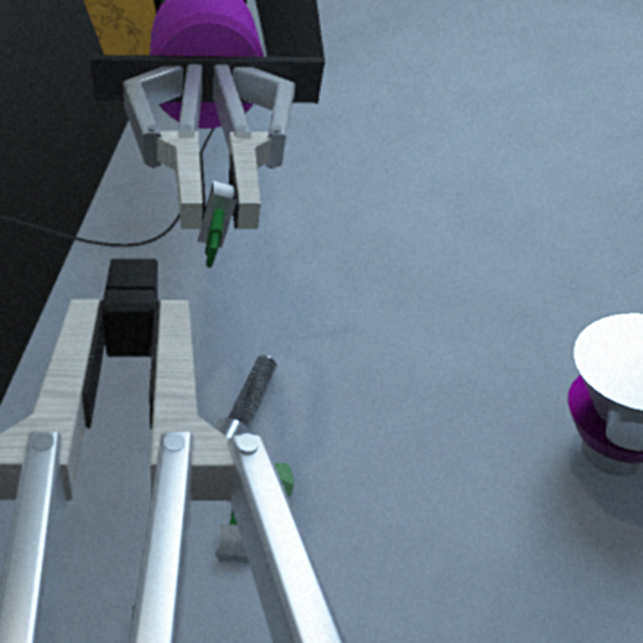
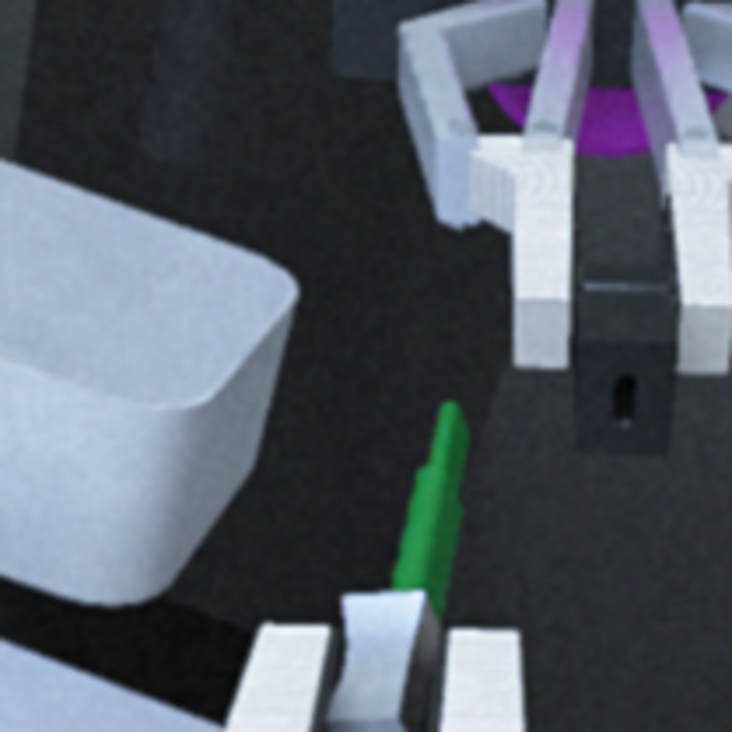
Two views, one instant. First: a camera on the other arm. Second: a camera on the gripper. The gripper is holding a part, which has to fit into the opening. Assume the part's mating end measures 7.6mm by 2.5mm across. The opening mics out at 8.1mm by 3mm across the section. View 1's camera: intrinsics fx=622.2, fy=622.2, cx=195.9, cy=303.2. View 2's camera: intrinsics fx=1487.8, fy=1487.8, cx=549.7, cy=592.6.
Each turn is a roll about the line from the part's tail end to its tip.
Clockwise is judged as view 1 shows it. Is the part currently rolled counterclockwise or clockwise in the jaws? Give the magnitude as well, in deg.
Clockwise, 14°
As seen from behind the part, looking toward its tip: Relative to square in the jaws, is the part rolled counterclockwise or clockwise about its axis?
Counterclockwise
